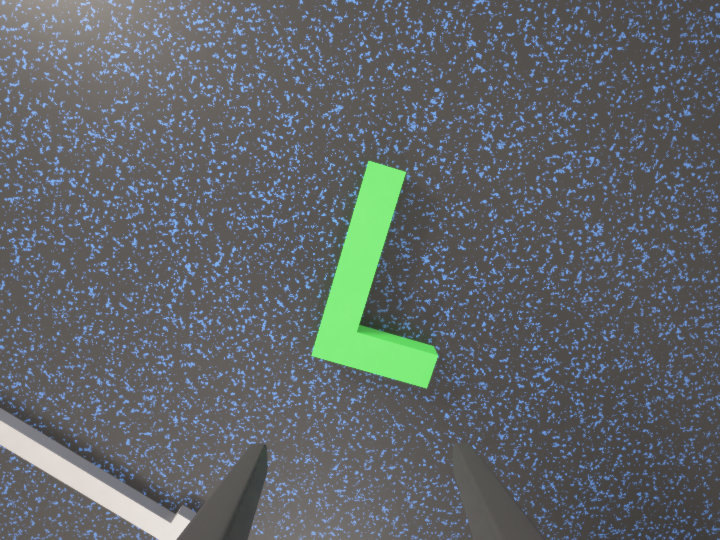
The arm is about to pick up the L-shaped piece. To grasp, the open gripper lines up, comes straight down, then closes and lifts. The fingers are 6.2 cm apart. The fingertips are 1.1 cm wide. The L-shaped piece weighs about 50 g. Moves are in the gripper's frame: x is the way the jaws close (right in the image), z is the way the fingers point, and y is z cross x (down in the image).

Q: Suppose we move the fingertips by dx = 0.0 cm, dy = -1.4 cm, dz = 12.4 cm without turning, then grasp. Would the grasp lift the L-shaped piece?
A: Yes

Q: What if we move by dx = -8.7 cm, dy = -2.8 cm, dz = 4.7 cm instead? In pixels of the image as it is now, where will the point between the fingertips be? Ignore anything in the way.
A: (153, 334)

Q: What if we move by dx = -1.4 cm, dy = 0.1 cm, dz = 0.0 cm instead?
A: (318, 458)
